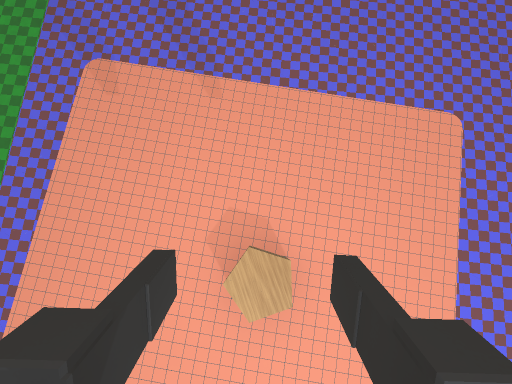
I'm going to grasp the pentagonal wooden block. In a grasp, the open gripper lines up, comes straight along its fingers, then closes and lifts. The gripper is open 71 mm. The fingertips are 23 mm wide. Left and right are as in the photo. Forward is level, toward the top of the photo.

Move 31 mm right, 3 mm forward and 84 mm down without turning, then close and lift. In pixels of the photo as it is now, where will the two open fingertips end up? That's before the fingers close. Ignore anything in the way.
(249, 250) and (338, 253)

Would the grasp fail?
Yes.

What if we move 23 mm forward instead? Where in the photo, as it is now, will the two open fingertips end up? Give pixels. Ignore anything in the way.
(178, 221) and (329, 226)

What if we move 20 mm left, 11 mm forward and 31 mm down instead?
(159, 243) and (280, 247)

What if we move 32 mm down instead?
(193, 263) and (314, 266)

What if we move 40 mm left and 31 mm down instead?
(124, 263) and (246, 267)

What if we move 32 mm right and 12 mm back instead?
(246, 299) and (403, 303)

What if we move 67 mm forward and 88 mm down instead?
(213, 173) and (296, 176)

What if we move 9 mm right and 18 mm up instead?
(184, 280) and (368, 285)

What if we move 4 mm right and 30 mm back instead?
(183, 342) and (345, 347)
